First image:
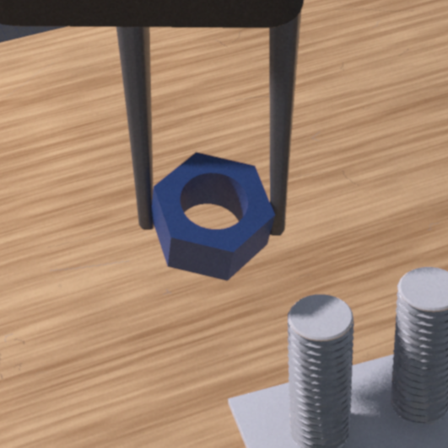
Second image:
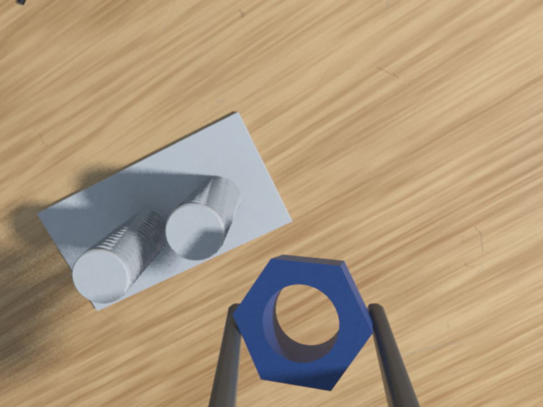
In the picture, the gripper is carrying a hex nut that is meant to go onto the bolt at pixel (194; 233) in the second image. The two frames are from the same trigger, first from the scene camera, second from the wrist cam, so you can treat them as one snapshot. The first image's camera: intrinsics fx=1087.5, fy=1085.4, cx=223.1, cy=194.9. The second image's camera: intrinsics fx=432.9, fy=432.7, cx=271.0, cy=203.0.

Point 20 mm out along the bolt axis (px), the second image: (179, 254)
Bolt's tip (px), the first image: (320, 315)
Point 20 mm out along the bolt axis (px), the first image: (321, 265)
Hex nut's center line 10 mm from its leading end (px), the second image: (304, 317)
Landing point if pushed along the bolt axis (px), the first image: (211, 261)
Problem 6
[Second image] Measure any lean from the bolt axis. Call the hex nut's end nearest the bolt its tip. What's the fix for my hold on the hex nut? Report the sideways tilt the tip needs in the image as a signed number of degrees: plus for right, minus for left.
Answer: -14°
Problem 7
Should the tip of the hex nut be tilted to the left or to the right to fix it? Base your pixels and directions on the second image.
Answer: The tip should be tilted to the left.
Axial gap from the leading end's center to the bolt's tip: 12.7 mm
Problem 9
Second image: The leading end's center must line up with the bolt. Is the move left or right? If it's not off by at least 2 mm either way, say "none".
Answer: Left
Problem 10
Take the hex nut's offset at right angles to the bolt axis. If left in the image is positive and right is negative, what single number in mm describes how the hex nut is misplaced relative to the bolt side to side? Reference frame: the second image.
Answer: -39.7 mm
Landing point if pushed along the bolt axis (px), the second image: (306, 292)
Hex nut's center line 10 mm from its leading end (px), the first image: (212, 213)
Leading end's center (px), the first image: (209, 231)
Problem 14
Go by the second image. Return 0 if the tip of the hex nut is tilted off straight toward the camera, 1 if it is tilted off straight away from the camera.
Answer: 1
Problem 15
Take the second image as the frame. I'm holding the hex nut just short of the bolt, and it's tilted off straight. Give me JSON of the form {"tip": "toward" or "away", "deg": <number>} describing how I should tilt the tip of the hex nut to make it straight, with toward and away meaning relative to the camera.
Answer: {"tip": "toward", "deg": 13}
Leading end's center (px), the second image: (308, 310)
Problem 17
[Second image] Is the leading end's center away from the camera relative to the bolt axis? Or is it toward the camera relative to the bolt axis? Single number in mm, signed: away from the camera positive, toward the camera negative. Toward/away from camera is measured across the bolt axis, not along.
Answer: +12.1
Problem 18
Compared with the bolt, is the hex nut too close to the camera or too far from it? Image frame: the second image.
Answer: Too far
